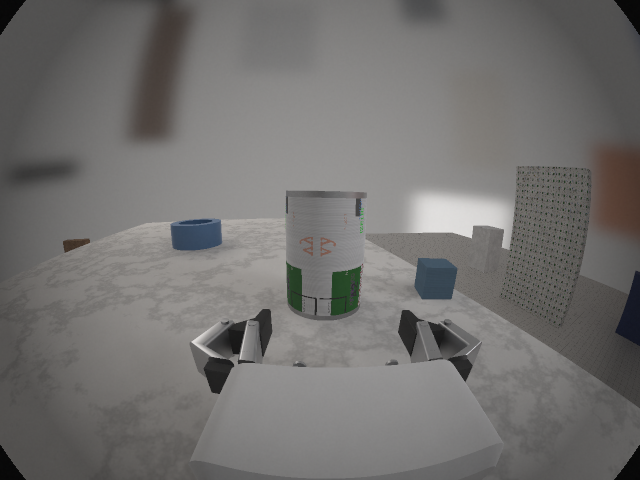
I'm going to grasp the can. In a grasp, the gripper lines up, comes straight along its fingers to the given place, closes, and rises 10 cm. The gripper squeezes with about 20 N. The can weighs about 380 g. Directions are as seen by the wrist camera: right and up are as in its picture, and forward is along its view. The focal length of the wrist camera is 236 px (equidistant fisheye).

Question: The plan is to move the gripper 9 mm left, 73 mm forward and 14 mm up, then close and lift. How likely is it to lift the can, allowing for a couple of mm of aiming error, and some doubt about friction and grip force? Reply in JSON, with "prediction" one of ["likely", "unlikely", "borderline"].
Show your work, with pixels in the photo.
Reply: Open fingertips: [277, 278] and [365, 280]
Their height above the table: 33 mm
Way in: clear.
The fingers overlap it by 15 mm from their tips.
They meet a corner or a slope.
That's too steep for friction to hold.
Answer: {"prediction": "unlikely"}

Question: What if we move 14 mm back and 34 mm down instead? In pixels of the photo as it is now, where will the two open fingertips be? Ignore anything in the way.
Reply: [270, 380] and [401, 379]

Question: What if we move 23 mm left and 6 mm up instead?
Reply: [234, 309] and [363, 314]

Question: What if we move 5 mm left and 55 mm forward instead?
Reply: [278, 298] and [373, 300]

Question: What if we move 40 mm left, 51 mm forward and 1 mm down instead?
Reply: [237, 299] and [331, 304]

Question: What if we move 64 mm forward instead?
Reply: [286, 296] and [376, 297]

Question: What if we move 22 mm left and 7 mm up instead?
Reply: [235, 308] and [365, 313]

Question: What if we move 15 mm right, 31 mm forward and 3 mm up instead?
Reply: [300, 303] and [405, 302]

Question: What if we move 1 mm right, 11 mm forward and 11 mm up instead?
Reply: [274, 299] and [396, 300]
